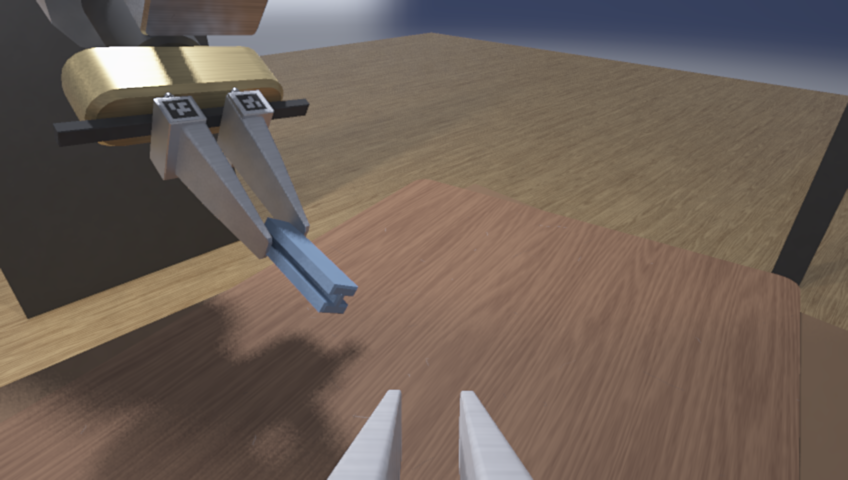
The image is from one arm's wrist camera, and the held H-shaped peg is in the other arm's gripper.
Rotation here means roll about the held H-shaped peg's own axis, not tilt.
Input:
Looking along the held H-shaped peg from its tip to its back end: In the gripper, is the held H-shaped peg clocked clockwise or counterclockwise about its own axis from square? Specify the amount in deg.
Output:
27.3 degrees clockwise
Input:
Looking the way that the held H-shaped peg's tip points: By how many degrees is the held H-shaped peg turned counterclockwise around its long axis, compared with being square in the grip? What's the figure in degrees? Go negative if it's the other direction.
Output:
27.3
